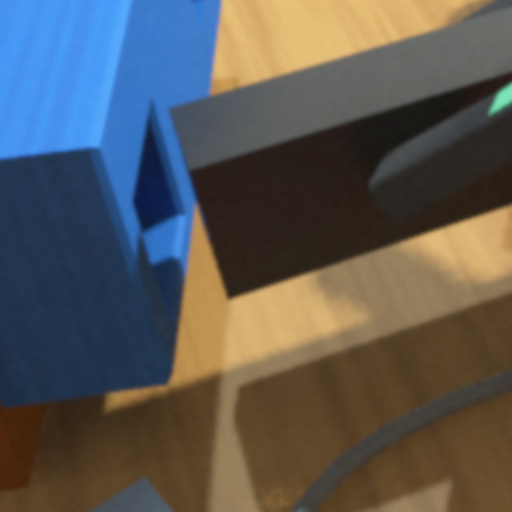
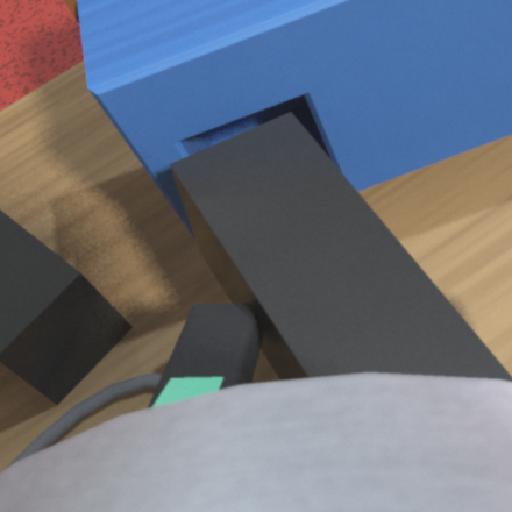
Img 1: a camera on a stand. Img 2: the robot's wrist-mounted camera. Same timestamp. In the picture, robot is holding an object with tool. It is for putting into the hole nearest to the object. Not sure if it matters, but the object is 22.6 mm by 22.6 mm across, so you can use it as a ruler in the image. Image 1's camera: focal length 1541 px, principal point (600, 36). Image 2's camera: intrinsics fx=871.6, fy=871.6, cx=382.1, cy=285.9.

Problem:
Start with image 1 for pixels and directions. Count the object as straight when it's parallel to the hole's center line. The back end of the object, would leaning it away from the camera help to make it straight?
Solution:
No
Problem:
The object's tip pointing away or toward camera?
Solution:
toward
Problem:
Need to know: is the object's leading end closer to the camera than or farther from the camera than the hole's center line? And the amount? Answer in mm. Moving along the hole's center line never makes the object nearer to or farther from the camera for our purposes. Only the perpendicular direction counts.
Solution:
Closer, 6 mm
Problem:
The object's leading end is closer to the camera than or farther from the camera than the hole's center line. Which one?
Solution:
Closer
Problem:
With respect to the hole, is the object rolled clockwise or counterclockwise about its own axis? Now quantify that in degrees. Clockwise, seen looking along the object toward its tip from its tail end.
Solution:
Clockwise, 11 degrees
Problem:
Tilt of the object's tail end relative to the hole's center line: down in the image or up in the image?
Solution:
Up
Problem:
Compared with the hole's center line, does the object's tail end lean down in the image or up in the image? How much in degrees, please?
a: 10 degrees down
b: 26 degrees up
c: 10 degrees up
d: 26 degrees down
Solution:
c
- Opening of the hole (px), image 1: (161, 209)
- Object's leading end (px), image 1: (197, 202)
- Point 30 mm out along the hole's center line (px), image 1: (354, 184)
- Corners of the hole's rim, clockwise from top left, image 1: (152, 104), (184, 215), (170, 316), (134, 202)
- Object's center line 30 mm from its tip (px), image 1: (386, 143)
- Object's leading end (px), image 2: (243, 184)
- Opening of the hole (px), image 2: (264, 163)
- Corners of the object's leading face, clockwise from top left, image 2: (169, 164), (291, 111), (307, 202), (200, 252)
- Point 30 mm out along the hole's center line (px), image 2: (299, 290)
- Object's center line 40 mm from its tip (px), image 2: (355, 339)
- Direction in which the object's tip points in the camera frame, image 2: [-0.51, -0.66, 0.55]
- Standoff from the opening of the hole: 7 mm
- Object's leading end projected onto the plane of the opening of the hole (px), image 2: (237, 158)
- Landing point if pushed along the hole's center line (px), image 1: (152, 208)
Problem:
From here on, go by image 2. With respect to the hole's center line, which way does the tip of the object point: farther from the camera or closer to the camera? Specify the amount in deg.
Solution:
Farther, 3 degrees
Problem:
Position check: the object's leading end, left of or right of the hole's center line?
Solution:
Left
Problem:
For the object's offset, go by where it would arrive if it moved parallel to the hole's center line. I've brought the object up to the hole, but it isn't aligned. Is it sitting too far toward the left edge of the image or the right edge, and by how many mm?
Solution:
The left edge, 5 mm
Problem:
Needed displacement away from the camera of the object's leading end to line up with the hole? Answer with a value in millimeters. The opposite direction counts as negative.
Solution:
+3
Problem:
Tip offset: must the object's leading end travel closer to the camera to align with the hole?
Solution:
No
